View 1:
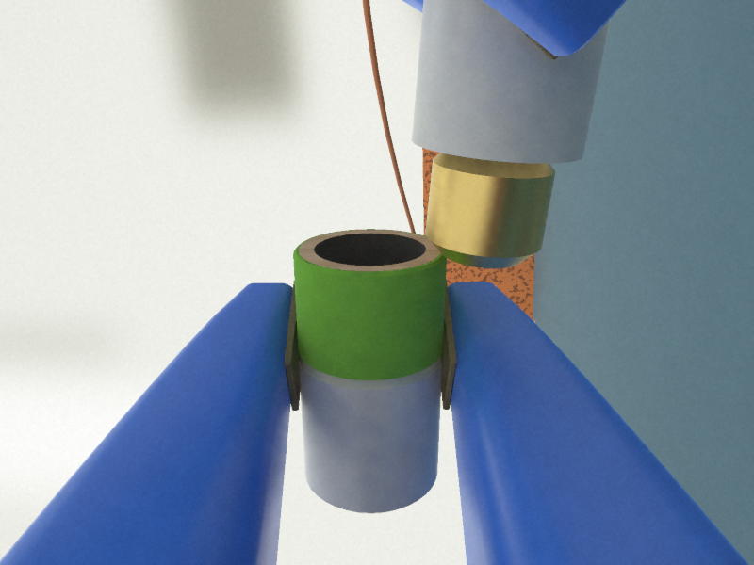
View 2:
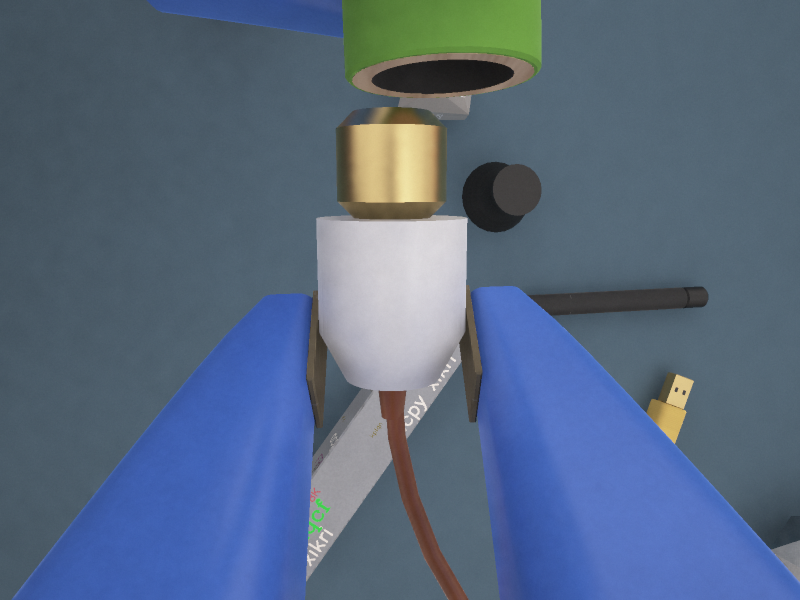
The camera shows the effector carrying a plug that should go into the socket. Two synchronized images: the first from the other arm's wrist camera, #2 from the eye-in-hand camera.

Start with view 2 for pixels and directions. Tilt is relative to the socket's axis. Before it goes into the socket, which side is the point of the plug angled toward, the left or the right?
It's angled toward the right.
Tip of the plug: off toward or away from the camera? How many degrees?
Toward, 4°
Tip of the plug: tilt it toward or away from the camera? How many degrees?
Away, 4°
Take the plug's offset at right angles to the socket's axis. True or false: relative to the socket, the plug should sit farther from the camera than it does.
False
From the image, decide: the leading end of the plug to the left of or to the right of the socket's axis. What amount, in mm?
6 mm left
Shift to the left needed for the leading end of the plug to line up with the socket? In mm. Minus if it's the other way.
-6
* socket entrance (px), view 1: [370, 248]
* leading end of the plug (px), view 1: [480, 254]
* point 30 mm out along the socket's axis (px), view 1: [368, 14]
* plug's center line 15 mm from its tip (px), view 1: [496, 138]
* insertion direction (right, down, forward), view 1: [0.00, 0.94, 0.35]
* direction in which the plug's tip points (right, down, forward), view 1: [-0.06, 0.92, 0.38]
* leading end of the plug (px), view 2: [391, 112]
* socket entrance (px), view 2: [442, 78]
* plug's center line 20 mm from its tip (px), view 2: [391, 261]
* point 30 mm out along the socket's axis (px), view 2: [449, 345]
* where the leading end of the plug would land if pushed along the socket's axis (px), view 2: [391, 105]
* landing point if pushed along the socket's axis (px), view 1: [480, 260]
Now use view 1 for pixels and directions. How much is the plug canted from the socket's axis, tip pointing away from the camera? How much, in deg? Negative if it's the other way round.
+1
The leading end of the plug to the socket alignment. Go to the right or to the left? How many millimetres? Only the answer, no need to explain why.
15 mm left
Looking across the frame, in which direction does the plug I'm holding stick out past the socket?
To the right.
